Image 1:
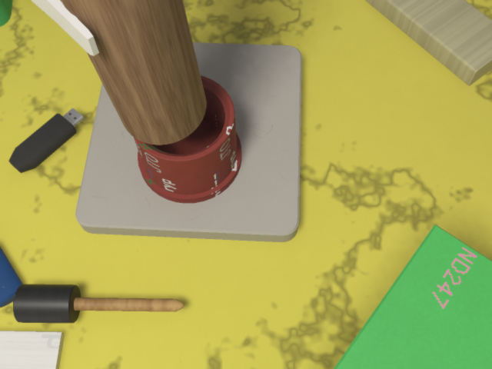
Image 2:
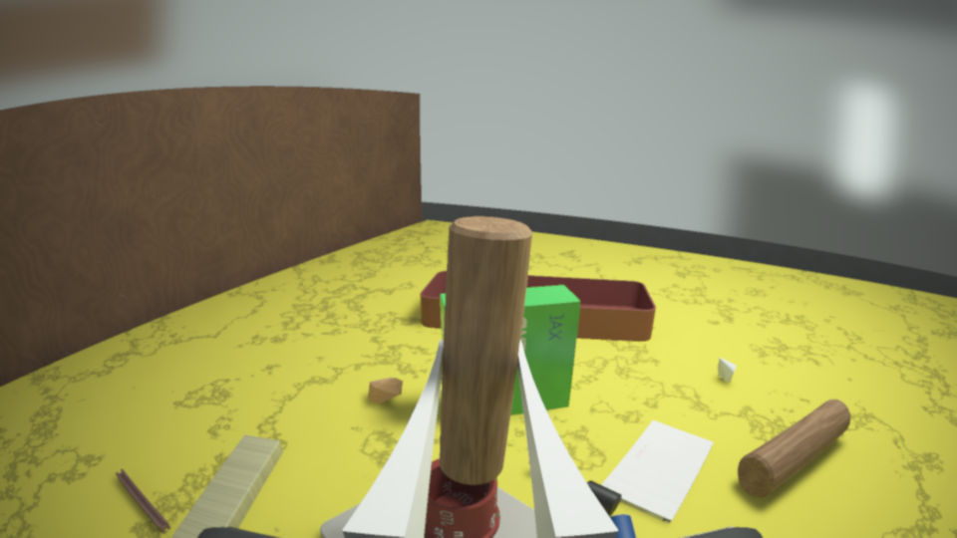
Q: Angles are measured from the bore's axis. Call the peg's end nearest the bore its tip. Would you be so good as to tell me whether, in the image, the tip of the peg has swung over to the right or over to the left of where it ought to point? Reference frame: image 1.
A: It has swung 3° over to the right.

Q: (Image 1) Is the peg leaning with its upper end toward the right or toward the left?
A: Its upper end is leaning toward the left.

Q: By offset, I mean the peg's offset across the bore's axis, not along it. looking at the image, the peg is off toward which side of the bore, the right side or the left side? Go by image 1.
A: the left side

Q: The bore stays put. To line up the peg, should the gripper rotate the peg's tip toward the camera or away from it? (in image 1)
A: Rotate the tip 2° toward the camera.

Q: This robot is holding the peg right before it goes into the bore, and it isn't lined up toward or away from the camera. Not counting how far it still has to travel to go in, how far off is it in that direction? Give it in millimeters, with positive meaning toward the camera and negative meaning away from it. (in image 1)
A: +4 mm

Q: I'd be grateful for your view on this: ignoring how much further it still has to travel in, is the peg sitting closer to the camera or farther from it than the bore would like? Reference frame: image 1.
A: closer

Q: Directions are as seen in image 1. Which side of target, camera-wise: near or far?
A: Near.
